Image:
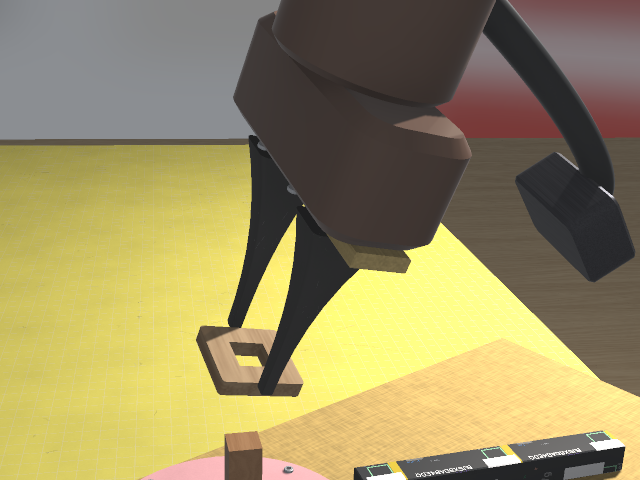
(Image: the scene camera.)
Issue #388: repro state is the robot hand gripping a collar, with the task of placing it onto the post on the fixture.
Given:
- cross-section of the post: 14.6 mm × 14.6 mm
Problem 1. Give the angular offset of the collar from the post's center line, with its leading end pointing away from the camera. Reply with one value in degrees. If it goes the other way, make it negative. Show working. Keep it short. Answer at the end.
Leading end at (246, 367)
10 mm back along its center line: (253, 348)
If it were straight, that would be at (246, 346)
The difference has a component of 1.7 px toward the camera
At about 1.03 px/mm, that's 1.7 / 1.03 = 1.7 mm
Its upper end leans asin(1.7 / 10) = 10° that way, so its leading end points away from the camera
Final answer: +10

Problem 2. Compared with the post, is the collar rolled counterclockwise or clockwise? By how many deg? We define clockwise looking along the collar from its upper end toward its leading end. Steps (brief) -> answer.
Across its leading end, its midline runs from (205, 365) to (284, 369)
Matched to the post, that would run from (204, 360) to (286, 374)
So it's rolled about 11° counterclockwise
Final answer: Counterclockwise, 11°
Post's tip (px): (243, 441)
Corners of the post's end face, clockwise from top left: (224, 433), (257, 431), (262, 448), (228, 451)
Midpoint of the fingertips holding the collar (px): (248, 357)
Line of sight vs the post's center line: 59°
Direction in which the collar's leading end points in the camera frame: [-0.34, 0.84, 0.42]
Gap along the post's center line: 36.3 mm
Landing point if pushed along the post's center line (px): (245, 442)
